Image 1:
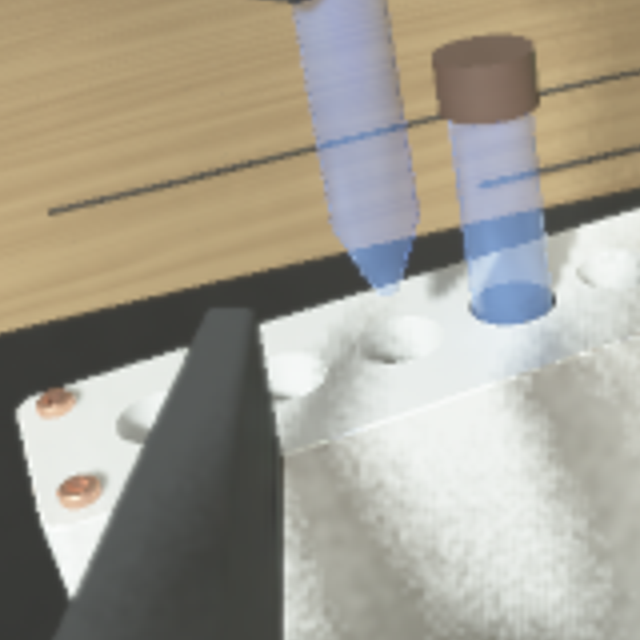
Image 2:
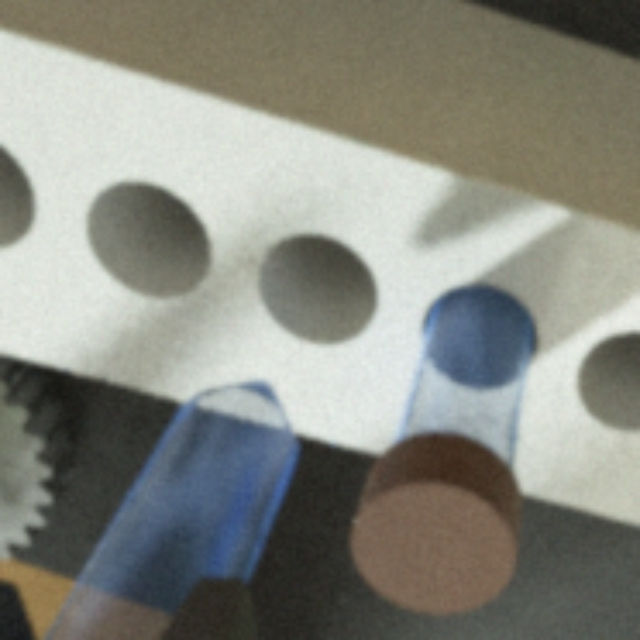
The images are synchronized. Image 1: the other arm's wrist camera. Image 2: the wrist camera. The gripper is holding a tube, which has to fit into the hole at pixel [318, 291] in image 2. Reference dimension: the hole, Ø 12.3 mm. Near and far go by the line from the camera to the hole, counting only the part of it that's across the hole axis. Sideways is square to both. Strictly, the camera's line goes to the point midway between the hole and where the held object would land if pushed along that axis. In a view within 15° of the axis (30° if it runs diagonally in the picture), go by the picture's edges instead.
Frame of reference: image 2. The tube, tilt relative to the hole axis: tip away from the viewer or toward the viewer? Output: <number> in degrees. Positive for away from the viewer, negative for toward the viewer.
+3
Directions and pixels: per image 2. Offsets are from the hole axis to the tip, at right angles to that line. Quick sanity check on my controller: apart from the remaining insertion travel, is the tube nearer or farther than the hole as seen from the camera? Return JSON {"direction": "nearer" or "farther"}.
{"direction": "farther"}
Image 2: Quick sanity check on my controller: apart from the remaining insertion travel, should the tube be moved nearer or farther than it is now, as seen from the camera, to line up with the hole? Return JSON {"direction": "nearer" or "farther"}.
{"direction": "nearer"}
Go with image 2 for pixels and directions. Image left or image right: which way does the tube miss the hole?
Image left
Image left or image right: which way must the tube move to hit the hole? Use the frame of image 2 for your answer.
Image right
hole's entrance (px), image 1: [399, 339]
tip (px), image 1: [388, 291]
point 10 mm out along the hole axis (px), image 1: [388, 273]
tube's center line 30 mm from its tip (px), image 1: [349, 62]
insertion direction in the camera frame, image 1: [0.09, 0.87, 0.49]
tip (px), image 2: [261, 390]
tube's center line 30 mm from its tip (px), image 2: [172, 571]
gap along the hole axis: 11 mm
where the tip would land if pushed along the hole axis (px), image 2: [286, 338]
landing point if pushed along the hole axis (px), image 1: [400, 365]
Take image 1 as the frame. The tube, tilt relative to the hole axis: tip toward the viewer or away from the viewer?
toward
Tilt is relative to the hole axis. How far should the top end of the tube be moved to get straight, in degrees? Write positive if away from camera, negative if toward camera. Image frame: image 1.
-3°
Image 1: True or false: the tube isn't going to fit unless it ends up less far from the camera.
False
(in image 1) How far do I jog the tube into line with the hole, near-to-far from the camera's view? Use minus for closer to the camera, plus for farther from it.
+7 mm
